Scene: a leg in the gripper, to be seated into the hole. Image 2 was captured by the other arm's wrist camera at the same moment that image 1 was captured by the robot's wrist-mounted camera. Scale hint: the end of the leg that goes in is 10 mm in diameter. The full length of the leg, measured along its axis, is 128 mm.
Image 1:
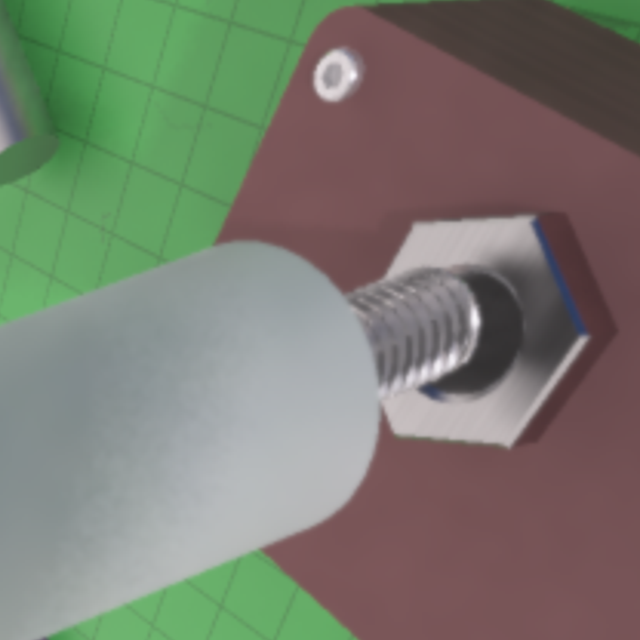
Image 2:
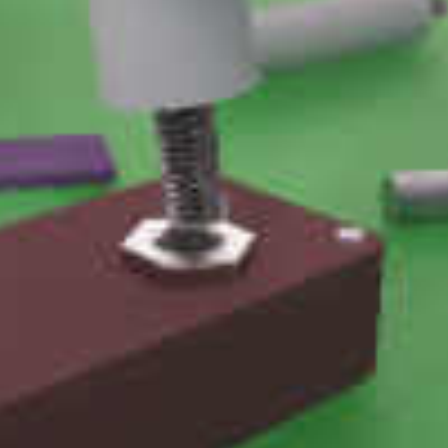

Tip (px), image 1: [430, 321]
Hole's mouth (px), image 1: [457, 335]
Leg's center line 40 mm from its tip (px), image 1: [72, 462]
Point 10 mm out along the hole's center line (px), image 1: [378, 349]
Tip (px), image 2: [198, 219]
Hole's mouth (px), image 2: [188, 239]
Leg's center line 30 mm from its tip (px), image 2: [172, 34]
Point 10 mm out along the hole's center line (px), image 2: [188, 180]
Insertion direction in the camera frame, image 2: [-0.03, 0.94, 0.34]
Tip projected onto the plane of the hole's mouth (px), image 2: [198, 240]
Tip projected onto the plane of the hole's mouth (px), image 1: [459, 316]
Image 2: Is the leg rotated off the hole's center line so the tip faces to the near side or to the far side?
Near side
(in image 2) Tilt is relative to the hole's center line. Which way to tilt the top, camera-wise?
Toward the camera.
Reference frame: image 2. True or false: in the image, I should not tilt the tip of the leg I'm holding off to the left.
False
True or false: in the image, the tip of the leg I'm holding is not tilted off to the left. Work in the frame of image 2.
True
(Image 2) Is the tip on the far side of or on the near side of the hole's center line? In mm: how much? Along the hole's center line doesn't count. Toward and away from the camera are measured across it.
0 mm
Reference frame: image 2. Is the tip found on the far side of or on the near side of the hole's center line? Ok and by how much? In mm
0 mm
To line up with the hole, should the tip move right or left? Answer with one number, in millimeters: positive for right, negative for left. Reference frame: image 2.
-2
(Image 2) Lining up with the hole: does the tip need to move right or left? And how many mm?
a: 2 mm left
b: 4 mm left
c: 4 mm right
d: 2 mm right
a
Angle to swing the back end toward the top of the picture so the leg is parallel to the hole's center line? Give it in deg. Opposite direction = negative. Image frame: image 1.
+8.4
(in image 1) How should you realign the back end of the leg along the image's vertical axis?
Tilt it up
